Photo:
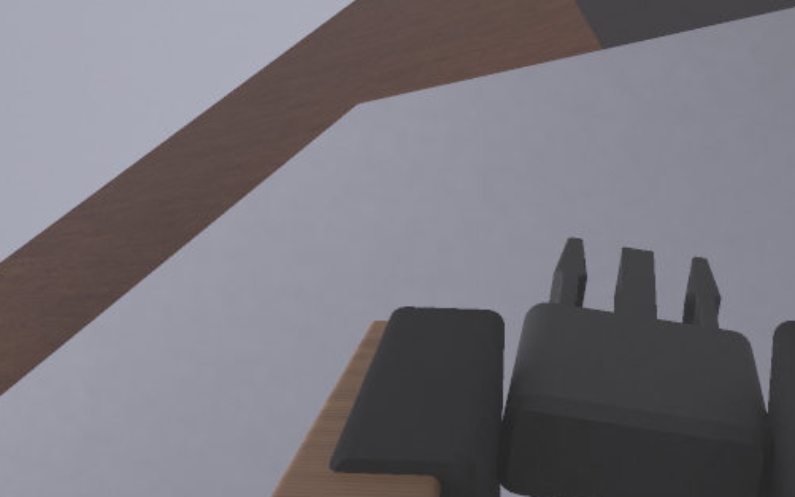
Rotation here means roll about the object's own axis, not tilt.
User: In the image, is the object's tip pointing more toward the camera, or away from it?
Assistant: Away
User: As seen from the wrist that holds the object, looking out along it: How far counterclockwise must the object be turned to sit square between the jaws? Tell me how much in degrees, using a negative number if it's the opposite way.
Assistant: 7
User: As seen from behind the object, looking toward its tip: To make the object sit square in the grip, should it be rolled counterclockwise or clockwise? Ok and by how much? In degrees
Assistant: Counterclockwise, 7 degrees
